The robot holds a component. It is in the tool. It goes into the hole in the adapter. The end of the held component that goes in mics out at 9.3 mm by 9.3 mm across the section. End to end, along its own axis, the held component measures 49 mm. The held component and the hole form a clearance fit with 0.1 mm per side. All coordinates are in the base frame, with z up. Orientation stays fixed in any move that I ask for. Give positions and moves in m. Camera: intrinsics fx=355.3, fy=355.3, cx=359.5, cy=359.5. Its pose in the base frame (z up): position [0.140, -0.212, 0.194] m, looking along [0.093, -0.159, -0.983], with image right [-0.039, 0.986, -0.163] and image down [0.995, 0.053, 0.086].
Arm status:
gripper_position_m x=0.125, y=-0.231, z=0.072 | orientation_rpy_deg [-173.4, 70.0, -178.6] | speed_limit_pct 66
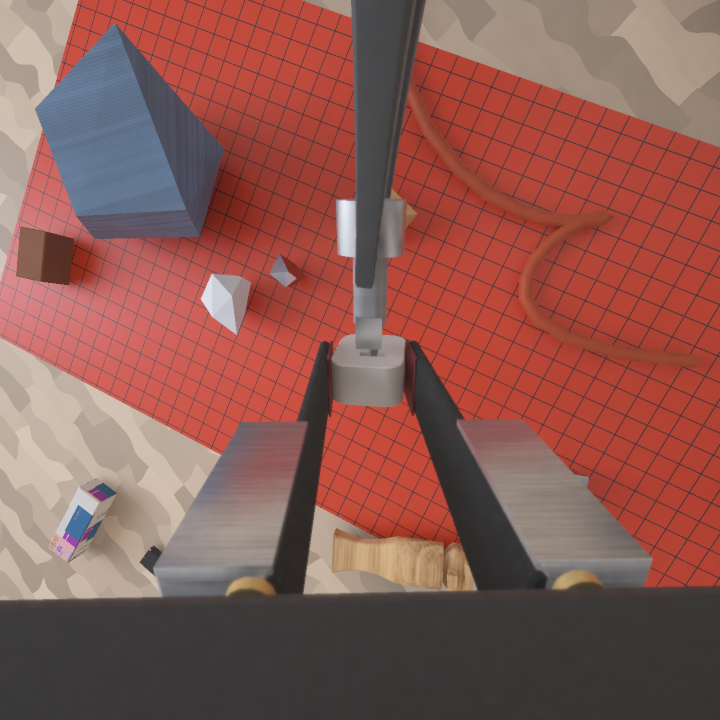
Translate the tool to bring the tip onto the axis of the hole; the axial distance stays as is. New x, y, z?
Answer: x=0.125, y=-0.230, z=0.071
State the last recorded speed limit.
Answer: 66%
